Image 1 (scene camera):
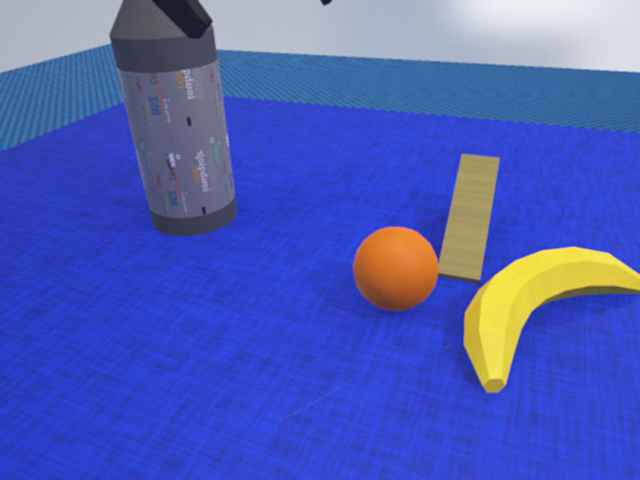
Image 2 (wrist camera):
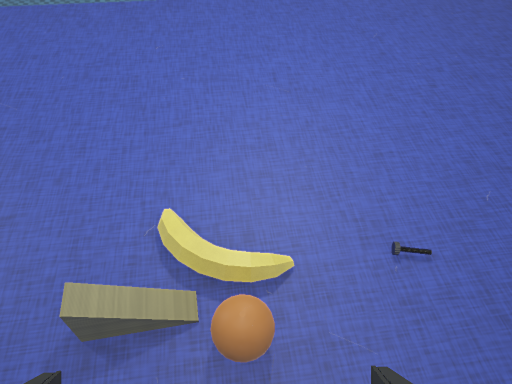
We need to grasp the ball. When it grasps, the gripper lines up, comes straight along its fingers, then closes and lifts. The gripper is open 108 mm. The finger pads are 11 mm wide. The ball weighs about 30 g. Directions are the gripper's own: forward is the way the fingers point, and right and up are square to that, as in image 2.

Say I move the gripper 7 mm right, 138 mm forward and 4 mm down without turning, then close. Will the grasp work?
No.
